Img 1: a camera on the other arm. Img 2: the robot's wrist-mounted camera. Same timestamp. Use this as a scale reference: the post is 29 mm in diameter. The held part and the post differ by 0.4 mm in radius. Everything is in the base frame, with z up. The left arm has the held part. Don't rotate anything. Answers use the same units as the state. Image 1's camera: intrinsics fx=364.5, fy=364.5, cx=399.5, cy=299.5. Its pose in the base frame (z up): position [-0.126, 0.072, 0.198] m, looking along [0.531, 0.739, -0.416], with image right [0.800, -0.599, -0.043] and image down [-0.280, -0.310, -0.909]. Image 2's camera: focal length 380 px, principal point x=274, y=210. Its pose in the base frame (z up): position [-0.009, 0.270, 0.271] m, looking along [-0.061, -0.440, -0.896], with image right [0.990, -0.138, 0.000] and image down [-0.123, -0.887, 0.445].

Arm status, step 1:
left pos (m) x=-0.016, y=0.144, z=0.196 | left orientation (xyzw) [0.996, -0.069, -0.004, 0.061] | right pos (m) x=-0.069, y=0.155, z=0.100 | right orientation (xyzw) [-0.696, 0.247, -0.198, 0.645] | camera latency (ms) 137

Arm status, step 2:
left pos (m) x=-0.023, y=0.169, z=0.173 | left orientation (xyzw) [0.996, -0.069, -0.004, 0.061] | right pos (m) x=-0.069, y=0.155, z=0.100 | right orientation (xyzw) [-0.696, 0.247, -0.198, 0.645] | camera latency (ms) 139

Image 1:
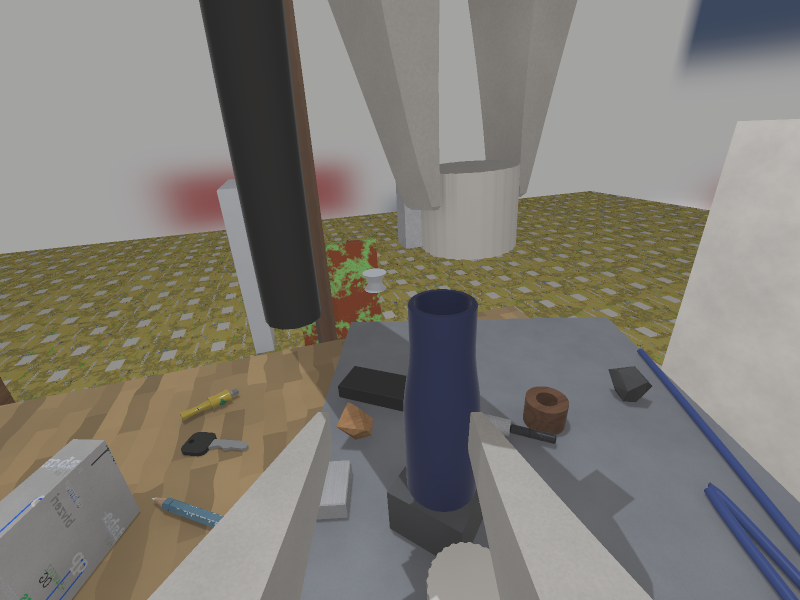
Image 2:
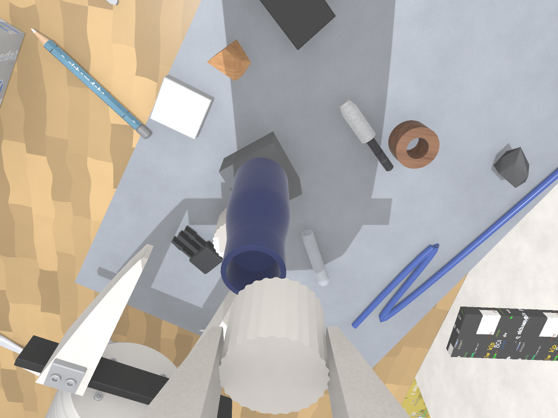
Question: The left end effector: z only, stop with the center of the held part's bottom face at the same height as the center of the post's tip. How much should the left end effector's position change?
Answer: x=0.000, y=0.000, z=-0.024
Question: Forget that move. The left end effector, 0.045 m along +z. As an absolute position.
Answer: x=-0.023, y=0.169, z=0.218
